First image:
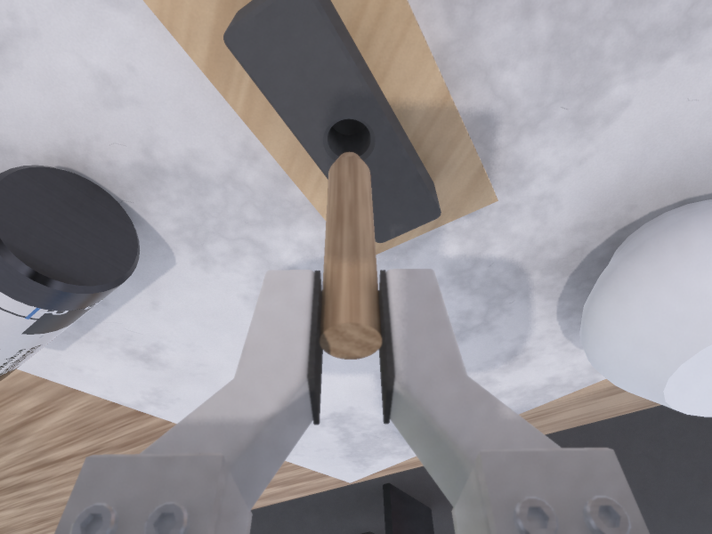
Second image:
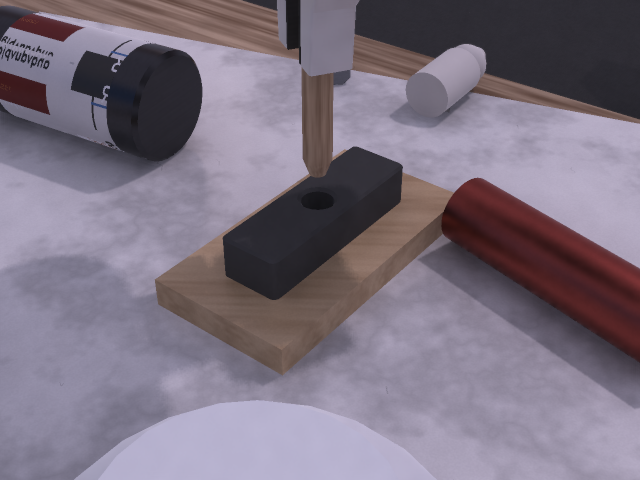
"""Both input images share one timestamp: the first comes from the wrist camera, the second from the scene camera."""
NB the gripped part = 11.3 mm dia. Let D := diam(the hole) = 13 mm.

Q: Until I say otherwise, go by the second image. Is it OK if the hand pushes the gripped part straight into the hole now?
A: Yes. It's lined up and straight, so slide it straight in.
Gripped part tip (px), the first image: (349, 162)
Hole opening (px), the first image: (349, 141)
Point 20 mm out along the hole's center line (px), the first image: (349, 179)
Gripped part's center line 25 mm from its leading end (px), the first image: (349, 218)
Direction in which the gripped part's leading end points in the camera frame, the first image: [-0.02, -0.70, 0.71]
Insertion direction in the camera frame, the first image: [-0.02, -0.70, 0.71]
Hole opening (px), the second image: (317, 198)
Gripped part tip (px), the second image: (317, 172)
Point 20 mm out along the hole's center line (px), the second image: (317, 153)
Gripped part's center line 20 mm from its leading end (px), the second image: (317, 126)
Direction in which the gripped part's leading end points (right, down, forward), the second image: [0.00, 0.80, 0.60]
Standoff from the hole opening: 11.6 mm
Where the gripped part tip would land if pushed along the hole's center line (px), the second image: (317, 198)
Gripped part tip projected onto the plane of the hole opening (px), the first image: (349, 141)
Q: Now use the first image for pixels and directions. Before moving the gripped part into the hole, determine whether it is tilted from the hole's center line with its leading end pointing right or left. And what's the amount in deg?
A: 0 degrees
